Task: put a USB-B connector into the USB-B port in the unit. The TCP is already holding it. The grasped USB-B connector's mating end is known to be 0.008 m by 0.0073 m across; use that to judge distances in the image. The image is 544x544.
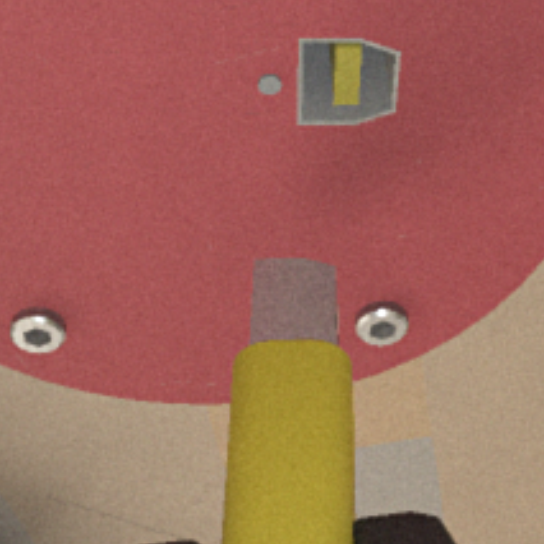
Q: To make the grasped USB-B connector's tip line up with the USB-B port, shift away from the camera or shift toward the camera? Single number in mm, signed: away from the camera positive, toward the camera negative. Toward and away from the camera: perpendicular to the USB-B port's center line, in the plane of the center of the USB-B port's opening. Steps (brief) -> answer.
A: Tip at (297, 286), USB-B port at (348, 82)
Gap along the axis ≈ 7.5 mm
Pushed straight in, it lands at (294, 229)
Its miss has a component of 142.5 px away from the camera
Scale that way ≈ 8.22 px/mm
Offset = 142.5 / 8.22 = 17.3 mm
=> -17.3

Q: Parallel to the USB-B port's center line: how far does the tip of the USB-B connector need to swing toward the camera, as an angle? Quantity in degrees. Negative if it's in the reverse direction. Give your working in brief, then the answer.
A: Tip at (297, 286)
20 mm back along its center line: (292, 459)
If it were straight, that would be at (306, 463)
The difference has a component of 4.2 px toward the camera
At about 7.1 px/mm, that's 4.2 / 7.1 = 0.6 mm
Its tail end leans asin(0.6 / 20) = 2° that way, so its tip points away from the camera
=> 2

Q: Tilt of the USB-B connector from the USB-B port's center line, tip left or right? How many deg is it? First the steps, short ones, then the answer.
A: Tip at (297, 286)
20 mm back along its center line: (292, 459)
If it were straight, that would be at (306, 463)
The difference has a component of 13.2 px left
At about 12.09 px/mm, that's 13.2 / 12.09 = 1.1 mm
Its tail end leans asin(1.1 / 20) = 3° that way, so its tip points right
=> Right, 3°

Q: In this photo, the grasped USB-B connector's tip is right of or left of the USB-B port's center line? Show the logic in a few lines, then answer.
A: Tip at (297, 286), USB-B port at (348, 82)
Gap along the axis ≈ 7.5 mm
Pushed straight in, it lands at (294, 229)
Its miss has a component of 64.3 px left
Scale that way ≈ 10.96 px/mm
Offset = 64.3 / 10.96 = 5.9 mm
=> Left

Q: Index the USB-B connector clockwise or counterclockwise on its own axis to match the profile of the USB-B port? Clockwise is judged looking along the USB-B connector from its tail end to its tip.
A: Clockwise
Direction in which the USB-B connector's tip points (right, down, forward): [-0.02, -0.74, 0.68]
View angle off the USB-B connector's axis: 46°
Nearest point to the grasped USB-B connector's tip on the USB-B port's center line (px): (353, 140)
